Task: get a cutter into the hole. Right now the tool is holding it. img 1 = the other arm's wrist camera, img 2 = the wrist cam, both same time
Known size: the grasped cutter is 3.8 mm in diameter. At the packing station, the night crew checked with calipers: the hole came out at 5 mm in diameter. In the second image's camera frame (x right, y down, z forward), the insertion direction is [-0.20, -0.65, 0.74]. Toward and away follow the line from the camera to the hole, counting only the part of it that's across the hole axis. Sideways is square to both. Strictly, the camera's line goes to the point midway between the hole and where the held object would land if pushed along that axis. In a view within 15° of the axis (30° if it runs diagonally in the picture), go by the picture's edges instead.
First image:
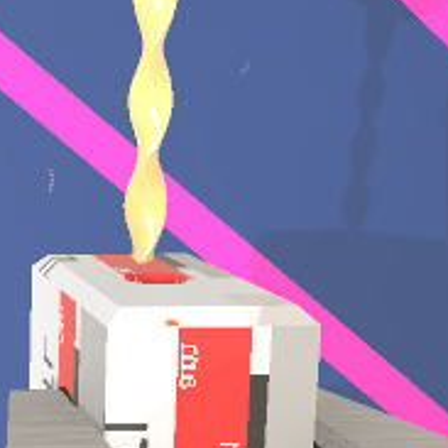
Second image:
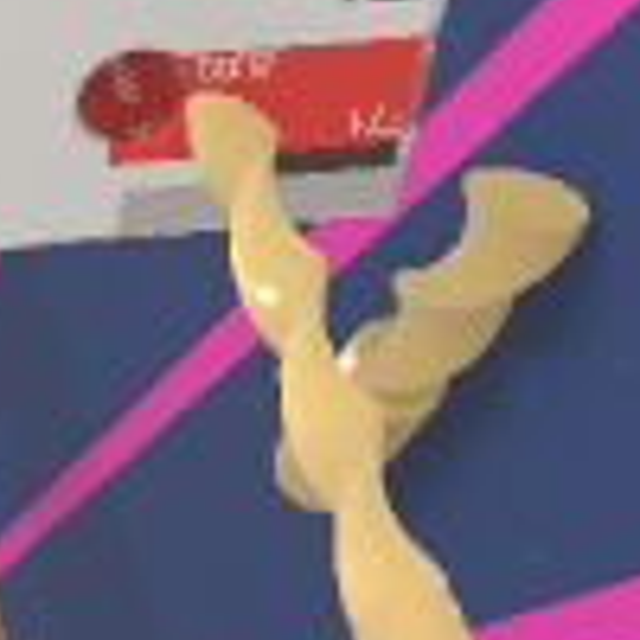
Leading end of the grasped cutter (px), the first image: (143, 257)
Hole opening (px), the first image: (154, 278)
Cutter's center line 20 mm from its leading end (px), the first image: (153, 37)
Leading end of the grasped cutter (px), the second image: (224, 111)
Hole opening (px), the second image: (134, 100)
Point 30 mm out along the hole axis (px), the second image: (375, 577)
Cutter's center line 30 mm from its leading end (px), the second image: (390, 579)
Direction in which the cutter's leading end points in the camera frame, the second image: [-0.08, -0.63, 0.77]
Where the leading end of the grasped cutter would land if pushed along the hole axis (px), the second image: (215, 95)
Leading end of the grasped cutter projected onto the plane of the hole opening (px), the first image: (142, 270)
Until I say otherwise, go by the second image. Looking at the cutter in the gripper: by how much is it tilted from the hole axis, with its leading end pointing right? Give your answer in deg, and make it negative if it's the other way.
+5
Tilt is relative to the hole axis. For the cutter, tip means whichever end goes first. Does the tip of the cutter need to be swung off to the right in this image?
No.
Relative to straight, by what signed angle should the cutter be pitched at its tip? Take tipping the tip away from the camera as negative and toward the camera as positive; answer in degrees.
+5°
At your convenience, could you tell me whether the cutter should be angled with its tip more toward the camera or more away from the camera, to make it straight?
Toward
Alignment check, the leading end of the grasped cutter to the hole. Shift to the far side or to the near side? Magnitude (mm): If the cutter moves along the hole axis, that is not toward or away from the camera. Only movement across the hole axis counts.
Near side, 2.0 mm
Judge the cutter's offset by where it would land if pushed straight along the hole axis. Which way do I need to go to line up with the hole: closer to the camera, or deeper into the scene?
Closer to the camera.
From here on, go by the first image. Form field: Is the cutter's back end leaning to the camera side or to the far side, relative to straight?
The back end leans 7° to the camera side.
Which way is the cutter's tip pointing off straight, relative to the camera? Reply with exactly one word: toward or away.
away
